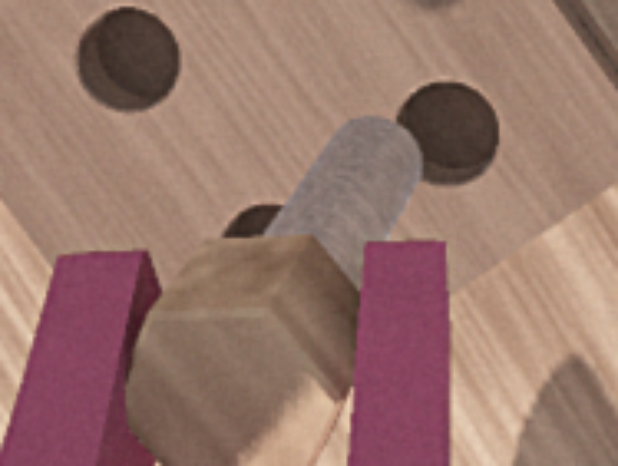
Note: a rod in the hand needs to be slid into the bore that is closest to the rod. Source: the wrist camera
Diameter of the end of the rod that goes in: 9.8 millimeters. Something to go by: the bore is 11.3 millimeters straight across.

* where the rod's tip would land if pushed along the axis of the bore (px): [398, 129]
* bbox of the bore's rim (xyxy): [394, 81, 499, 184]
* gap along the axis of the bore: 10.9 mm

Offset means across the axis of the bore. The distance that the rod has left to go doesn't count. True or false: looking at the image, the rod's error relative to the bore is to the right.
False

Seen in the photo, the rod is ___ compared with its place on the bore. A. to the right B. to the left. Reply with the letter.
B

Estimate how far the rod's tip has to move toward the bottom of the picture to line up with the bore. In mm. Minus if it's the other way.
0.3
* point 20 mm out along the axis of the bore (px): [407, 193]
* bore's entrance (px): [446, 133]

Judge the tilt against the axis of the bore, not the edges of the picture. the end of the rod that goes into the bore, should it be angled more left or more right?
left

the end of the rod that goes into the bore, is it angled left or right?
right

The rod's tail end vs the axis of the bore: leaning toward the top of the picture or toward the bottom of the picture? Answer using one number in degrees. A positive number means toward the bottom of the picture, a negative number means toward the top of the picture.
10
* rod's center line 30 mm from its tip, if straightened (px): [285, 275]
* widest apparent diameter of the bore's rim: 105 px
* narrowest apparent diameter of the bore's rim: 102 px
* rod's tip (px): [374, 160]
